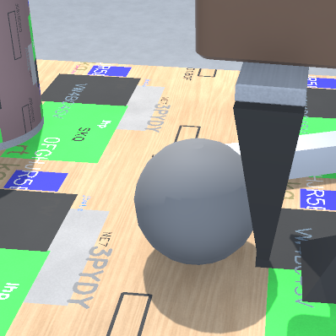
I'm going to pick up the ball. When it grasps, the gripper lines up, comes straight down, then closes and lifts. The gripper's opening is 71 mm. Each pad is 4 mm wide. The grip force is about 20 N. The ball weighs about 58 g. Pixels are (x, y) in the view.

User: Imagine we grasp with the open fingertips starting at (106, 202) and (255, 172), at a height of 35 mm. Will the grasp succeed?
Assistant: Yes.
